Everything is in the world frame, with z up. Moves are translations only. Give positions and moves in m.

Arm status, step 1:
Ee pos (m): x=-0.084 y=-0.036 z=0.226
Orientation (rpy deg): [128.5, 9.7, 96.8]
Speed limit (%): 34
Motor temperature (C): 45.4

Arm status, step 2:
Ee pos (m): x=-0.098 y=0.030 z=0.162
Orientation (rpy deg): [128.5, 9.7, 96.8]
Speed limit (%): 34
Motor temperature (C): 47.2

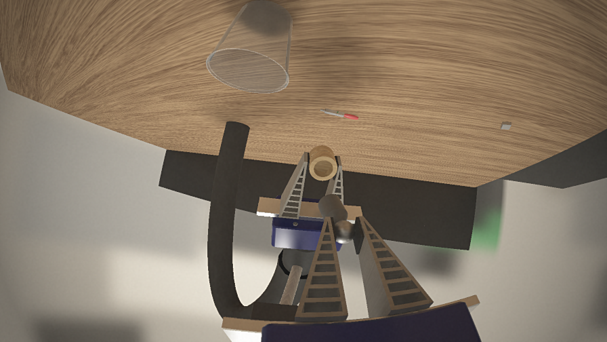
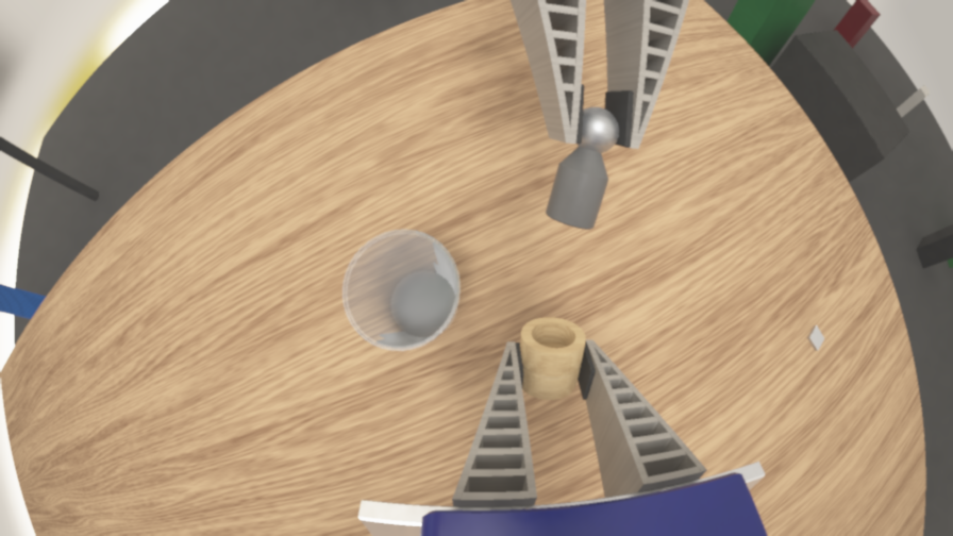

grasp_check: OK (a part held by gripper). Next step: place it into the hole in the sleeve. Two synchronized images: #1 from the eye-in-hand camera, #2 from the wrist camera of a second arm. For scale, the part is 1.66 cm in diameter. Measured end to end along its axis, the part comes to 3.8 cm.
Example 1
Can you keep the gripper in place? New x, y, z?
x=-0.098 y=0.030 z=0.162
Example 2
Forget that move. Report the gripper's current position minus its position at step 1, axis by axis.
x=-0.014 y=0.066 z=-0.064
